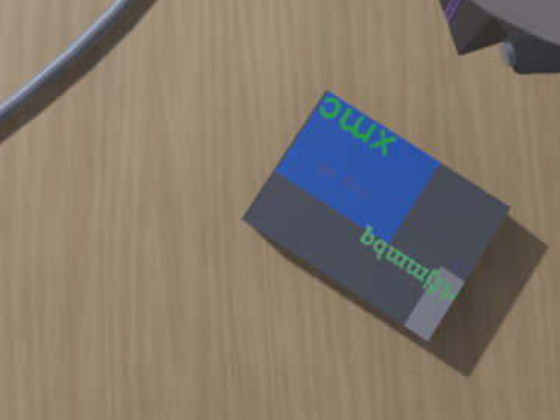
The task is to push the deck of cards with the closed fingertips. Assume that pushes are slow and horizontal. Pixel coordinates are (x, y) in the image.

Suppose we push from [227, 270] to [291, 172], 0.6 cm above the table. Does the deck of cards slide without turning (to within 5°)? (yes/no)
no
